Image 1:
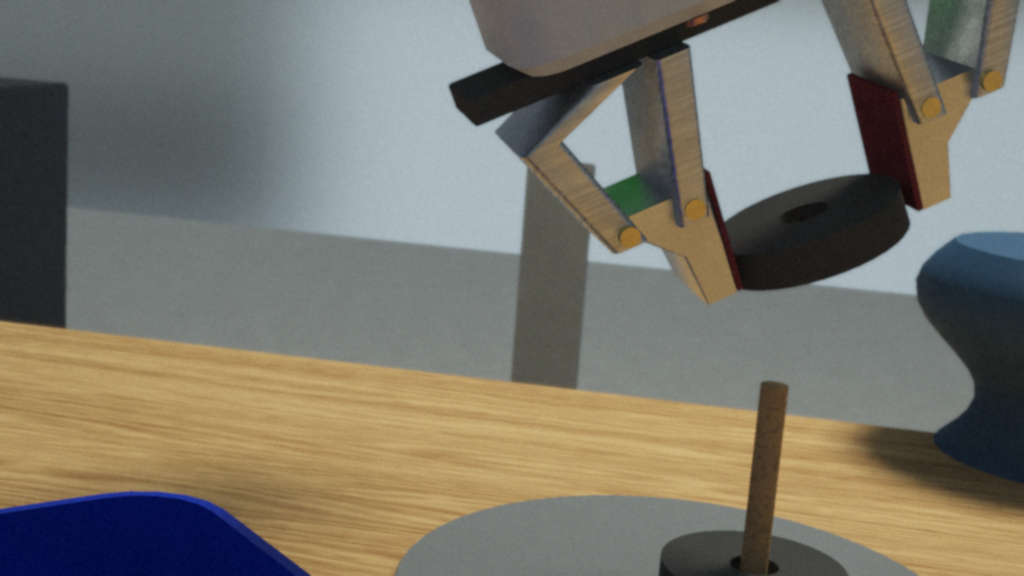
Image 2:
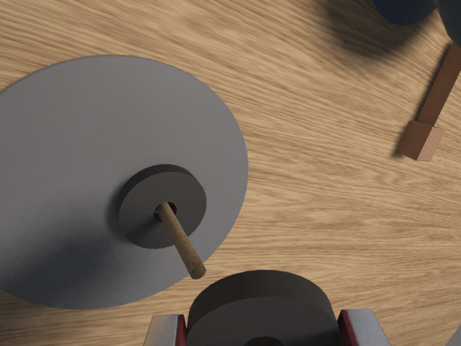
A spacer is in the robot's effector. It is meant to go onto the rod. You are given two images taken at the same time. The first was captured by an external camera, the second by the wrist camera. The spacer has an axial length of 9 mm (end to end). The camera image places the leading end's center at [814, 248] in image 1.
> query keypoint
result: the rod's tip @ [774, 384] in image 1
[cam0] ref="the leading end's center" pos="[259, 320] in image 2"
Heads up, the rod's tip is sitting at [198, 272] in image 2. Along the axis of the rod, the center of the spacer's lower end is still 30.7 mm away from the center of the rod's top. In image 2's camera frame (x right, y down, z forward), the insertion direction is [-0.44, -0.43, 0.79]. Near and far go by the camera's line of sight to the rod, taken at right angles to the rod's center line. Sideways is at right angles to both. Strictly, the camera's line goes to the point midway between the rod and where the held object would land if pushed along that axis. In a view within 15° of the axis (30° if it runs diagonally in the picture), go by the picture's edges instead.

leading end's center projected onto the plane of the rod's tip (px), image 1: [799, 379]
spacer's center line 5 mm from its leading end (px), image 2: [261, 335]
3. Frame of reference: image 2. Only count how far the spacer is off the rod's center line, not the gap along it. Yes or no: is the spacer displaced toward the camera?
Yes
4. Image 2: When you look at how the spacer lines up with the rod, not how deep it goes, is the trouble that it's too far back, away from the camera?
No
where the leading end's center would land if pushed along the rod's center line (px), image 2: [217, 256]
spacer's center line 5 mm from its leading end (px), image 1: [808, 228]
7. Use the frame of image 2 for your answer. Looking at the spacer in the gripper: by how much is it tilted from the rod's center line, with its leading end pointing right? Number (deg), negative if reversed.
24
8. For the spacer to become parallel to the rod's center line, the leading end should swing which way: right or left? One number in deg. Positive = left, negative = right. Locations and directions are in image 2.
24
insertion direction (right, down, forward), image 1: [-0.07, 0.98, 0.19]
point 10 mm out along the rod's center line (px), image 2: [208, 292]
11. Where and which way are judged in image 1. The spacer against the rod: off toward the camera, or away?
away
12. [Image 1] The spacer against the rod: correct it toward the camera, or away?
toward the camera
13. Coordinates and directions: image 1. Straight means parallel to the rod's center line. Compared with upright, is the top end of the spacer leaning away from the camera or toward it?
toward
